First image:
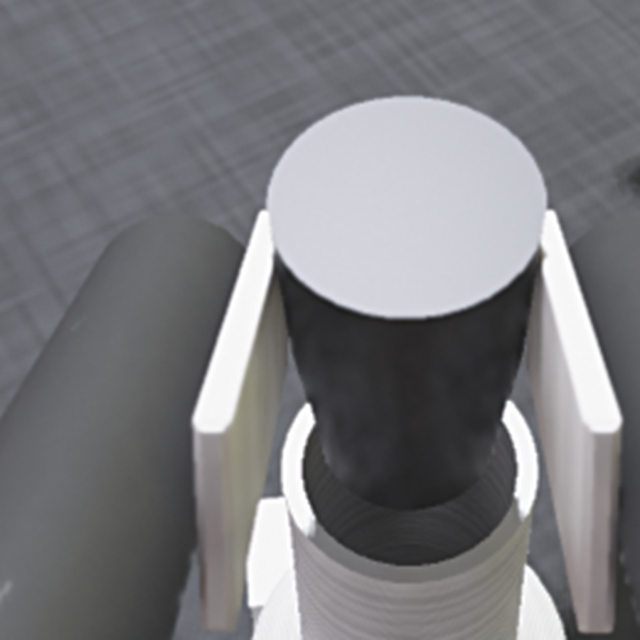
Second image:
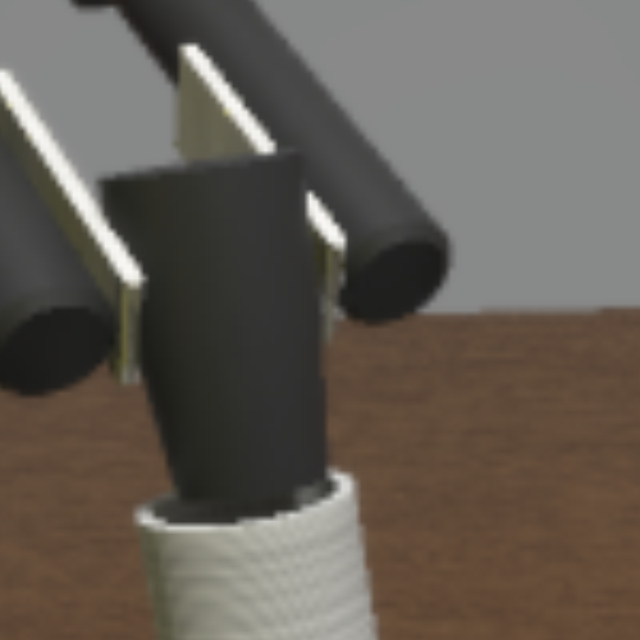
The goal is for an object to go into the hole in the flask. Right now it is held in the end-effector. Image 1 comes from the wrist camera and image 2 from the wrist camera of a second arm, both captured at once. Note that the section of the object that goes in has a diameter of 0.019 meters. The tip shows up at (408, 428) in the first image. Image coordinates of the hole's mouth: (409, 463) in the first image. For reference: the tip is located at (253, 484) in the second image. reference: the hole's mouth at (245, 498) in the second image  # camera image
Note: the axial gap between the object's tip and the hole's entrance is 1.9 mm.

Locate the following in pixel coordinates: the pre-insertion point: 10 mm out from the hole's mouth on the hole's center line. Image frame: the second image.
(230, 403)
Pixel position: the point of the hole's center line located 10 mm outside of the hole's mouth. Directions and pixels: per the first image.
(409, 399)
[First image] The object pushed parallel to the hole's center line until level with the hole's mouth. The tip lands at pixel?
(408, 440)
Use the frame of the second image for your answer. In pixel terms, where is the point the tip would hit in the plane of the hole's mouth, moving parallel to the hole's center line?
(256, 502)
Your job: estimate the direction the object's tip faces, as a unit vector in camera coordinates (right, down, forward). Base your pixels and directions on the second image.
[0.13, 0.97, 0.23]
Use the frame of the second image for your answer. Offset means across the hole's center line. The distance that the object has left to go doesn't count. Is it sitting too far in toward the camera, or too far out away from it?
Too far in toward the camera
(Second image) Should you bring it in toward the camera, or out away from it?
Out away from it
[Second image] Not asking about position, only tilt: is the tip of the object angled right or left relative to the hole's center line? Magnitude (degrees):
Right, 1°
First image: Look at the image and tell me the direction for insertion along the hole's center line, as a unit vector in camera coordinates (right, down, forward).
[0.00, 0.71, 0.70]
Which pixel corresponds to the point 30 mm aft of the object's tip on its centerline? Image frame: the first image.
(407, 219)
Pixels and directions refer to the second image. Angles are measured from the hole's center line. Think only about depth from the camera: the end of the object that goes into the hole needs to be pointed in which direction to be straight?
Away from the camera
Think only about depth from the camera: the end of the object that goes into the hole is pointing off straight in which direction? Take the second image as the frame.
Toward the camera
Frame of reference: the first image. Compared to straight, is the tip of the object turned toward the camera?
No
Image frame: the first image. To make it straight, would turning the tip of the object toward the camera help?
Yes
